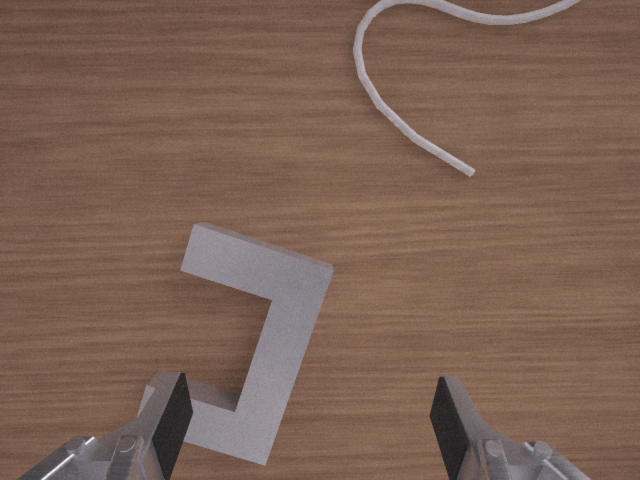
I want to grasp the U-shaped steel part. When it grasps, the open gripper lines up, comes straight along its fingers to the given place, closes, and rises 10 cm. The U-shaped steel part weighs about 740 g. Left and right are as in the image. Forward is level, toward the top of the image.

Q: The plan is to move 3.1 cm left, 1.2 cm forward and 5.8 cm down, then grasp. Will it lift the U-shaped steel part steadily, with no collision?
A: Yes
